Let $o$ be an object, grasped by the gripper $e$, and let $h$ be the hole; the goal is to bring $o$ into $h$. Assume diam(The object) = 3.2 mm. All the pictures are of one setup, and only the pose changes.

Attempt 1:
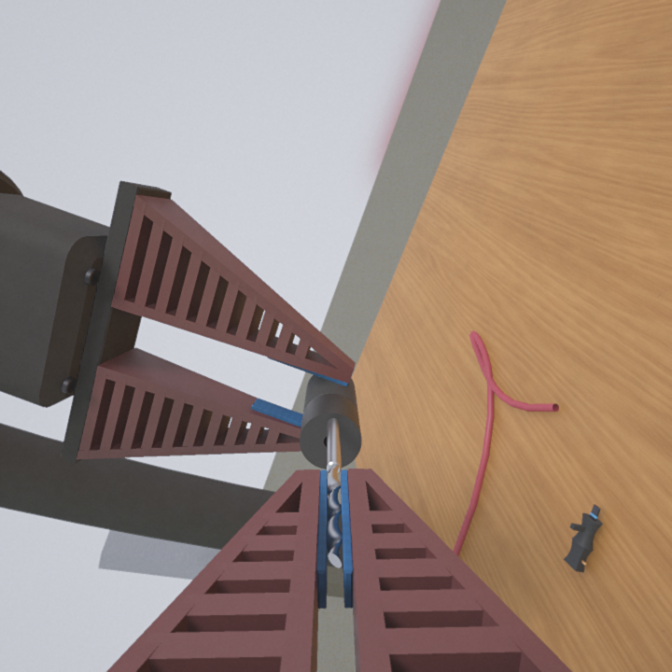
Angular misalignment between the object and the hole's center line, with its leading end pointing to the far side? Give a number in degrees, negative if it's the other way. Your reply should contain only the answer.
0
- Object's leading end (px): (333, 423)

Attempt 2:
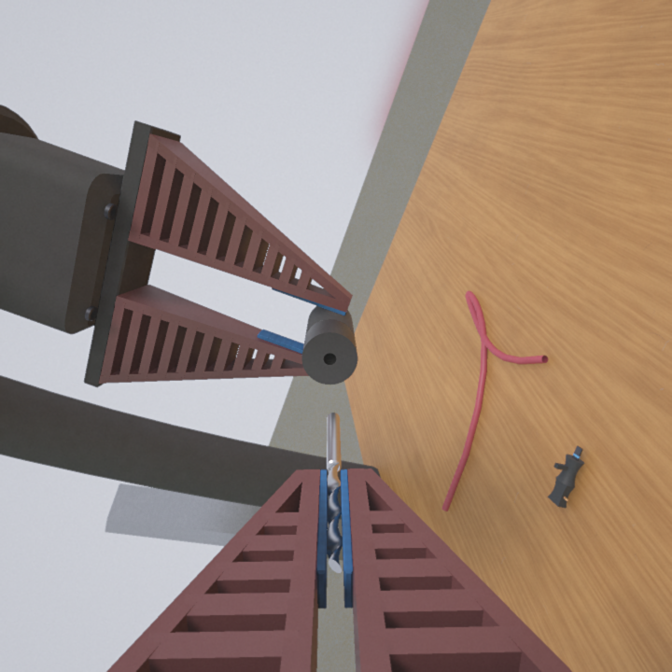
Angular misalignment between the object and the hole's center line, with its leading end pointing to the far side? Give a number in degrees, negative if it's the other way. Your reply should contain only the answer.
0
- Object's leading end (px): (333, 417)
